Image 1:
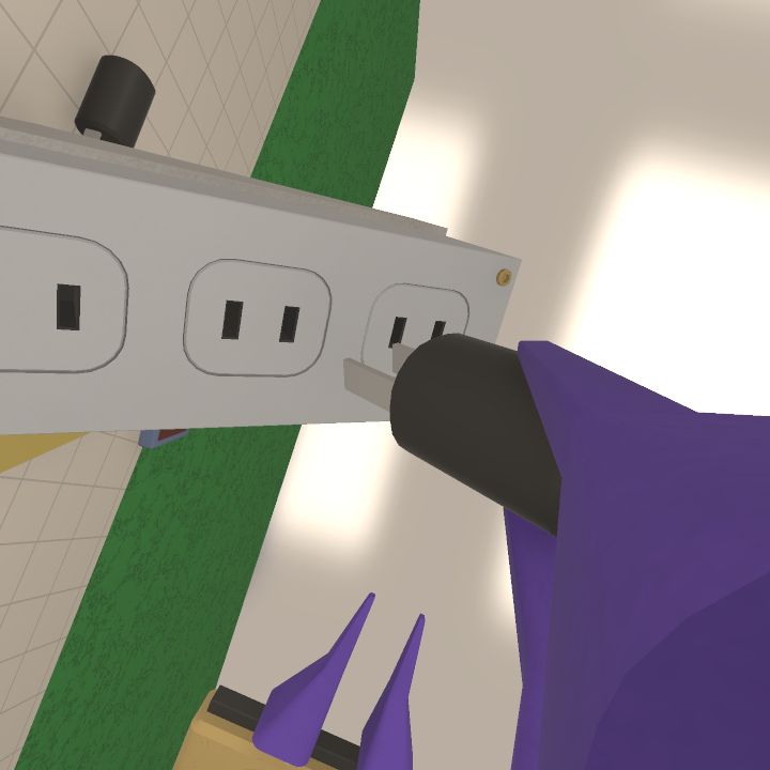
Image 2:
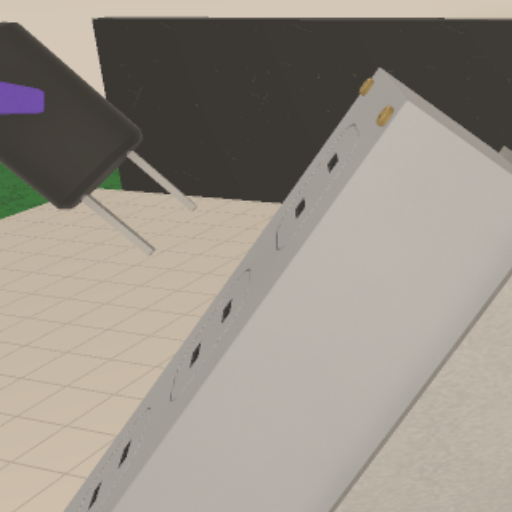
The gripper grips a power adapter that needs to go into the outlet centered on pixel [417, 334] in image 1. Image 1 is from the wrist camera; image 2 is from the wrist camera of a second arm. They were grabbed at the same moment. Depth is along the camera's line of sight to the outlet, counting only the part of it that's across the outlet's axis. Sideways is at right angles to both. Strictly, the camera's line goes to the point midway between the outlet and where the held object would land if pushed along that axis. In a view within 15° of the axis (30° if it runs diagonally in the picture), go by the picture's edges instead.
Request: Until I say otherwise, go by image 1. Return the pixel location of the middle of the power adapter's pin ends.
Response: (370, 364)
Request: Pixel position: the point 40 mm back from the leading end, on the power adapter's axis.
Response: (537, 437)
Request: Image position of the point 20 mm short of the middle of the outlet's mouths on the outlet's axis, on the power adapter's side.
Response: (465, 363)
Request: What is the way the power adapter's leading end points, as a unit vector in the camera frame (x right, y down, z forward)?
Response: [-0.64, -0.30, 0.70]
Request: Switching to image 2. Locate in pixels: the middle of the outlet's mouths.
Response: (316, 185)
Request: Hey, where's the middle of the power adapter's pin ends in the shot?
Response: (174, 230)
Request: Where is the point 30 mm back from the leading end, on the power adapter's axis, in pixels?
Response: (57, 132)
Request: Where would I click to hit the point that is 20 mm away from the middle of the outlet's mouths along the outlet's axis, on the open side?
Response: (236, 135)
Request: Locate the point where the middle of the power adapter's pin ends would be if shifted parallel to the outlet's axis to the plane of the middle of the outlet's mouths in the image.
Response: (253, 275)
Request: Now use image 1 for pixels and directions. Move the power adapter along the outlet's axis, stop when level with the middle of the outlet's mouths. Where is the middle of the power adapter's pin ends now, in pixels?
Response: (331, 333)
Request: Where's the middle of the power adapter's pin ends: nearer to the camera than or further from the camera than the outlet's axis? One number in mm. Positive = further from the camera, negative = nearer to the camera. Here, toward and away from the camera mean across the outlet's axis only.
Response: -21.9
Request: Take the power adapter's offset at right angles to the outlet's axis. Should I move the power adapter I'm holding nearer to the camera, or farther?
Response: I should move it farther.
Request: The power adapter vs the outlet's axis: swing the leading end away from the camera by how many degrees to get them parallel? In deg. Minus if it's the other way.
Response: 6
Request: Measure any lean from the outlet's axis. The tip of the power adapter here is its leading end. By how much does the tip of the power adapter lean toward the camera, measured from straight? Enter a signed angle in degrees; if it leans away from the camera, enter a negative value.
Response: 6°
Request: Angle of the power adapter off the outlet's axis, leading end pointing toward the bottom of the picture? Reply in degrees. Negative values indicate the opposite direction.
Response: 10
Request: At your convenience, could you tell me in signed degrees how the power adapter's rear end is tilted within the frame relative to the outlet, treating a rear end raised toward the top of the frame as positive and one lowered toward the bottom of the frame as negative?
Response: +10°
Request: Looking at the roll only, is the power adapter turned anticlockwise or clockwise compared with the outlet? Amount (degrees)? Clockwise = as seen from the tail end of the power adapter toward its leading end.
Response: Anticlockwise, 14°
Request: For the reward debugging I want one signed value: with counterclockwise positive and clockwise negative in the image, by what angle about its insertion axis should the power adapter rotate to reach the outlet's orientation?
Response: -14°
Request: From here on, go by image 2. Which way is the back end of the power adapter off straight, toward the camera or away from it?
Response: Away from the camera, by 4°.
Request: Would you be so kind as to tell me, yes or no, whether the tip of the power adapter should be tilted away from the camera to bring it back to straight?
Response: Yes
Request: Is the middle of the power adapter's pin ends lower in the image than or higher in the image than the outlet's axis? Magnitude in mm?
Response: Lower, 24.4 mm
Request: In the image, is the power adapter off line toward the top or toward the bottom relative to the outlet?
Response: Toward the bottom
